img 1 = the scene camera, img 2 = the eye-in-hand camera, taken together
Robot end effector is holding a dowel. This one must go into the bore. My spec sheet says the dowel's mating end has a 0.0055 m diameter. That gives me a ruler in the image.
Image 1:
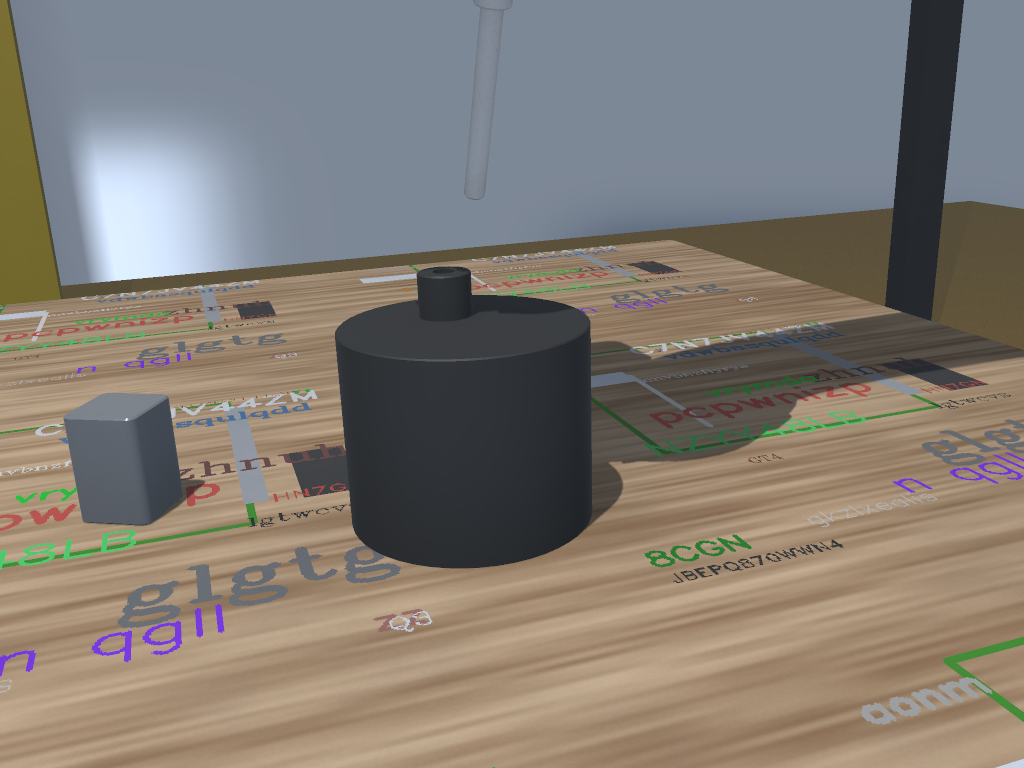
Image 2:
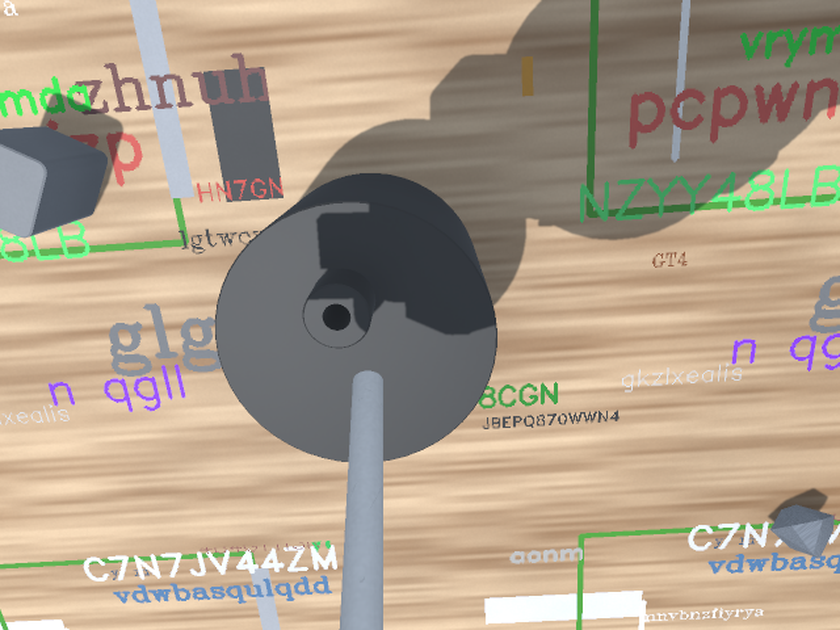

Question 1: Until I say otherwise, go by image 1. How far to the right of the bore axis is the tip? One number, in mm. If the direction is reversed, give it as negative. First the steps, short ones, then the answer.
Tip at (474, 196), bore at (443, 271)
Gap along the axis ≈ 19.9 mm
Pushed straight in, it lands at (477, 271)
Its miss has a component of 34.0 px right
Scale that way ≈ 3.75 px/mm
Offset = 34.0 / 3.75 = 9.1 mm
=> 9.1

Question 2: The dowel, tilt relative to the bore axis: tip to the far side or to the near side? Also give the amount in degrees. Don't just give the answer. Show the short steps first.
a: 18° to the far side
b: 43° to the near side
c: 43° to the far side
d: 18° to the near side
If it were straight, the dowel would be seen about 83° from end-on
It's seen about 65° from end-on
Its rear end leans 83 - 65 = 18° to the near side, so its tip points to the far side
=> a

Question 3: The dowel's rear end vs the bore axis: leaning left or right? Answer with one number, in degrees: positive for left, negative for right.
-7

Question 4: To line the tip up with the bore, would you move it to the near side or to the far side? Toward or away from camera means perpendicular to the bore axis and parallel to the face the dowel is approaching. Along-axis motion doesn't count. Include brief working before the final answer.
Image 1: tip at (474, 196), bore at (443, 271)
Image 2: tip at (368, 379), bore at (336, 317)
Let g be the gap along the axis, d the offset away from image 1's camera, and s the offset to the right in image 1
s ≈ 9.1 mm
In image 1 it looks 18.9 mm out along the axis: 0.98 g + 0.2 d = 18.9
In image 2 it looks 8.3 mm out along the axis: 0.37 g - 0.91 d - 0.19 s = 8.3
Solving: g = 19.9 mm, d = -2.9 mm
=> Far side
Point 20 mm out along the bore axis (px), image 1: (439, 195)
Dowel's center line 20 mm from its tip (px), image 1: (481, 122)
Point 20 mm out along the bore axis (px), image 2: (320, 355)
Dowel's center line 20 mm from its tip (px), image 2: (365, 471)
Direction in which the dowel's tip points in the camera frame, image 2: [-0.05, -0.64, 0.77]
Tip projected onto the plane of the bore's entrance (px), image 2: (376, 338)
